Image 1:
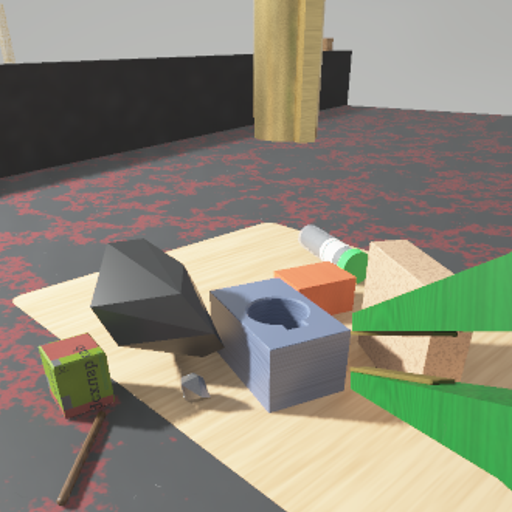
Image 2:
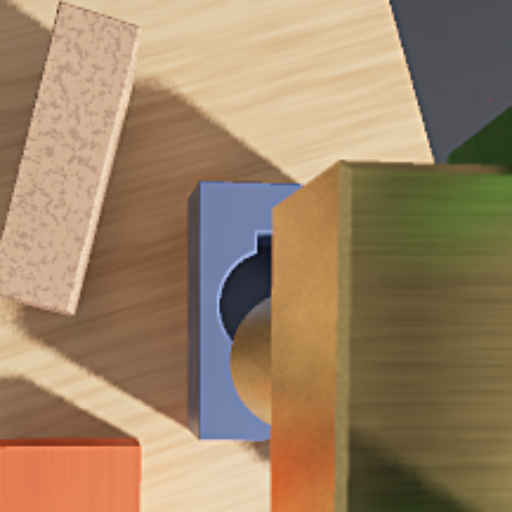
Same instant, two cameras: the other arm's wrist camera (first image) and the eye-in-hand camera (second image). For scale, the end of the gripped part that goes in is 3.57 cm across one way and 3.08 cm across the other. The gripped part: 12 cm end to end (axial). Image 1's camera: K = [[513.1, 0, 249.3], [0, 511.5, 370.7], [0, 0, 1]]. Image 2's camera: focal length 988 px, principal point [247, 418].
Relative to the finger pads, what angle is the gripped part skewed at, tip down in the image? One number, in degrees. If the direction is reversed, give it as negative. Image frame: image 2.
0
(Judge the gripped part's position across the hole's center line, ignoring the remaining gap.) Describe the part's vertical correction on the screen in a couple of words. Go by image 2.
Move it up
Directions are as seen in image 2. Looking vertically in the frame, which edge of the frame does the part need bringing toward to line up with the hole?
The top edge
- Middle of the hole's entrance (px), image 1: [277, 310]
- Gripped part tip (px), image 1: [285, 136]
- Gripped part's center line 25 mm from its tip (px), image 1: [287, 77]
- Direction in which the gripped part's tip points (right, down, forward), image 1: [0.01, 0.84, 0.54]
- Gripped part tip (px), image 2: [299, 361]
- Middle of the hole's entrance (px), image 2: [274, 305]
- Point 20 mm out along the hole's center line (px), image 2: [287, 303]
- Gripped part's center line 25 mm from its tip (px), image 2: [326, 364]
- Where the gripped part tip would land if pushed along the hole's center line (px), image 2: [241, 355]
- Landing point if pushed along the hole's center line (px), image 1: [280, 296]
